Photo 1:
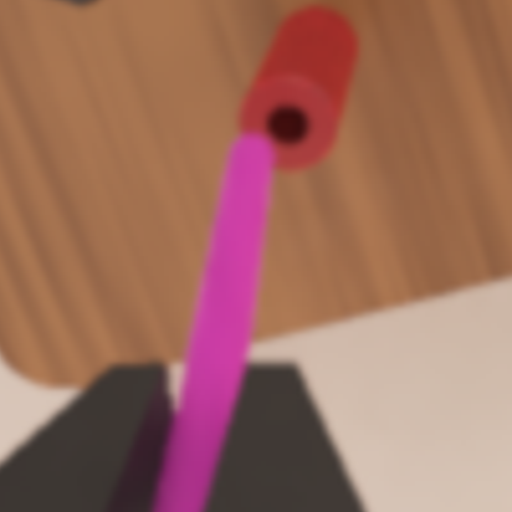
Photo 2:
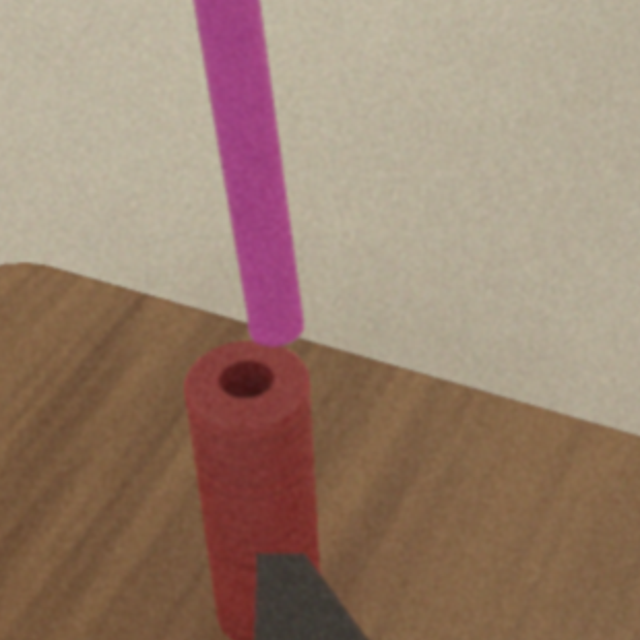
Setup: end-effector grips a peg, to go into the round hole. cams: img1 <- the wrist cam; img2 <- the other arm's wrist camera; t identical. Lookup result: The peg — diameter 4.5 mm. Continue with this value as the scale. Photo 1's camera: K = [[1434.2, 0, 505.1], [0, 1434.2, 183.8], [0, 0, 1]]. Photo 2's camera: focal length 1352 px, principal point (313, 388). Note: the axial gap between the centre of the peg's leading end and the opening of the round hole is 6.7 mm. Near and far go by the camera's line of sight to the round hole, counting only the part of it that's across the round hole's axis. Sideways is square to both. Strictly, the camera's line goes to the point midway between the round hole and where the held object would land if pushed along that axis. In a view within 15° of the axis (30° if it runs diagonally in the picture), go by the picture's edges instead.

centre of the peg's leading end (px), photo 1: (251, 155)
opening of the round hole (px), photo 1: (287, 125)
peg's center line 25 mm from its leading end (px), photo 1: (235, 252)
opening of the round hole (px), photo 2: (246, 379)
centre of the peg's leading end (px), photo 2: (277, 327)
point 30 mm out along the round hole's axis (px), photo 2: (215, 64)
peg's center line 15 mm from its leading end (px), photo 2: (252, 167)
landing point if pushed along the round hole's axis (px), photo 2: (281, 387)
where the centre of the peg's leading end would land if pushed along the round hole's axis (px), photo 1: (260, 134)
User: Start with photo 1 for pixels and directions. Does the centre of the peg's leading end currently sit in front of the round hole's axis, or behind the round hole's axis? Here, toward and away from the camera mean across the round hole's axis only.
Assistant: behind
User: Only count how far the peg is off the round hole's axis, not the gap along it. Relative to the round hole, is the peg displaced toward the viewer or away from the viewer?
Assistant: Away from the viewer
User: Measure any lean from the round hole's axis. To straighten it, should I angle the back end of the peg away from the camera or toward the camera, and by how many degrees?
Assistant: Away from the camera, 2.0 degrees
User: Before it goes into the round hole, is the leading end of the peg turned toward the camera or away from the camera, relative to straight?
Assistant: away
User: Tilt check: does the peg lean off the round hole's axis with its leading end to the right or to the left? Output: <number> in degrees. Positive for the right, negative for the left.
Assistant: -4.4
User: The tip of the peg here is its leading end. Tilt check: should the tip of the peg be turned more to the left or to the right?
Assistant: right
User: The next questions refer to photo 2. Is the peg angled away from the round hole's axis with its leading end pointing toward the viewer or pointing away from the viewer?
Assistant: toward
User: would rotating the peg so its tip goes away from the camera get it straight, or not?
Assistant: yes
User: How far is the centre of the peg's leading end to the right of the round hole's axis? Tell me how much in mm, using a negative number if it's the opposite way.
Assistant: +3
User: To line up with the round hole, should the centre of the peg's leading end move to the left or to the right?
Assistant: left
